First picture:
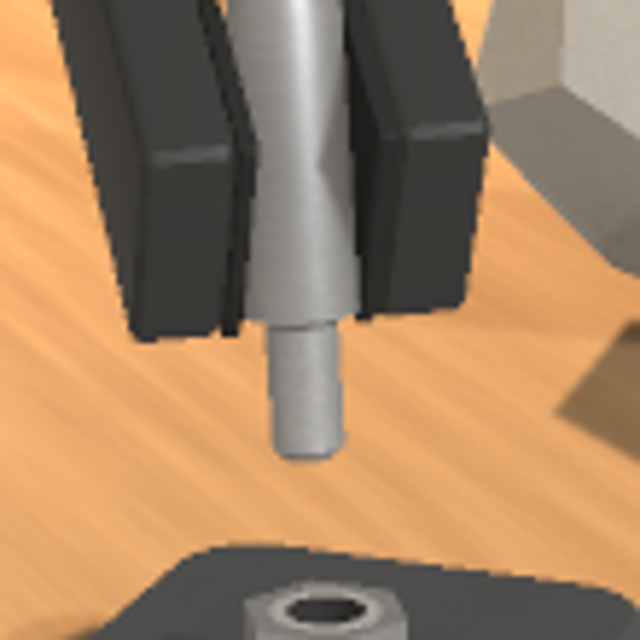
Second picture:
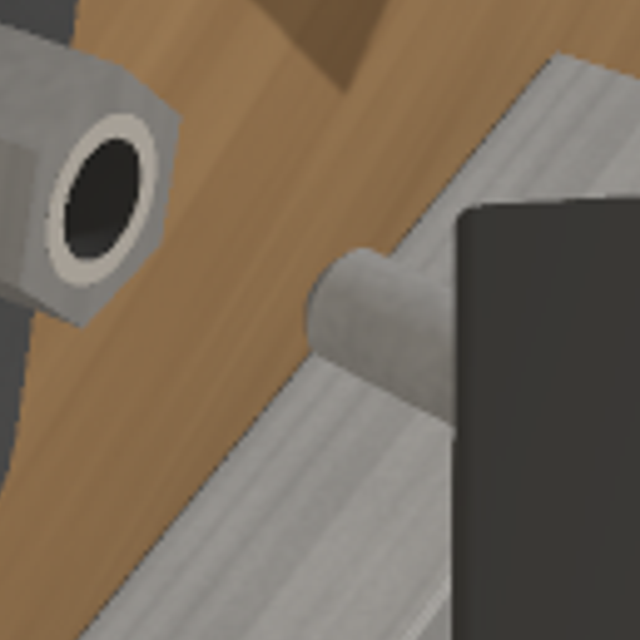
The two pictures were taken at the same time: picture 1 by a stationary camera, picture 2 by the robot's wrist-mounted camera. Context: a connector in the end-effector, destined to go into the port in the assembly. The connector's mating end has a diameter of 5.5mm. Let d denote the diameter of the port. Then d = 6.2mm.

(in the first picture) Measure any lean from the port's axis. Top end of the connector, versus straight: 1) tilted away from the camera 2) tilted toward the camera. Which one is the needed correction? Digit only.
2
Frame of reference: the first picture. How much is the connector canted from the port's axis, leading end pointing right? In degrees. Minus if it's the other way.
3
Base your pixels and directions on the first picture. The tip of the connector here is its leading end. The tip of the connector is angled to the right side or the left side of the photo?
It is angled to the right side.
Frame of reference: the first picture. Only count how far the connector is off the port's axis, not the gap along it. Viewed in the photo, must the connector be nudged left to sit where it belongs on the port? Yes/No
No
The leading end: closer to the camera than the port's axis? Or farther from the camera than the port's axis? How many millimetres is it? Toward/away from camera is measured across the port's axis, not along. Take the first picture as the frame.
closer, 0.5 mm
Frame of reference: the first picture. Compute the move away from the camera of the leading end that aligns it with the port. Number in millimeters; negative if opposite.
0.5
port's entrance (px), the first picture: (325, 610)
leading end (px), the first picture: (309, 456)
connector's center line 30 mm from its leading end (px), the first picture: (284, 57)
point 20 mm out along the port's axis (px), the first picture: (323, 360)
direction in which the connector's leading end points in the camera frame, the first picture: [0.07, 0.96, 0.28]
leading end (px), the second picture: (330, 295)
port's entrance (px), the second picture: (102, 199)
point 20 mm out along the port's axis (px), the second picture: (461, 332)
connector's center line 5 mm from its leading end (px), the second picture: (415, 339)
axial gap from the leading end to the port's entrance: 12.6 mm
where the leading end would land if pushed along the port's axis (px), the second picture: (110, 213)
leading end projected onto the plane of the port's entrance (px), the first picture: (311, 613)
